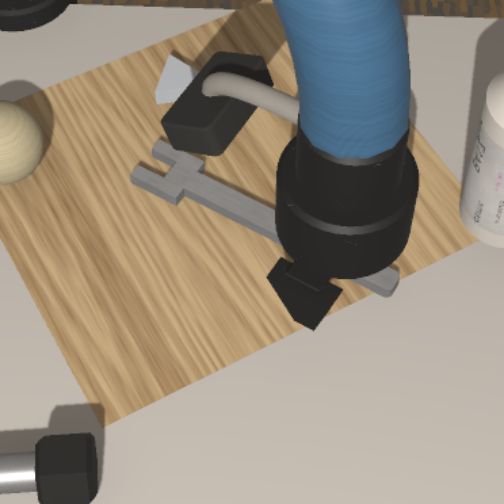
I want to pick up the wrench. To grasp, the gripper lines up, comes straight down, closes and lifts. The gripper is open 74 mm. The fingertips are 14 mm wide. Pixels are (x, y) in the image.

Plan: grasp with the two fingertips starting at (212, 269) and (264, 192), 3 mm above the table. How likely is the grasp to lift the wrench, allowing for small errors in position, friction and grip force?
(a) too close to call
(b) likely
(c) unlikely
b
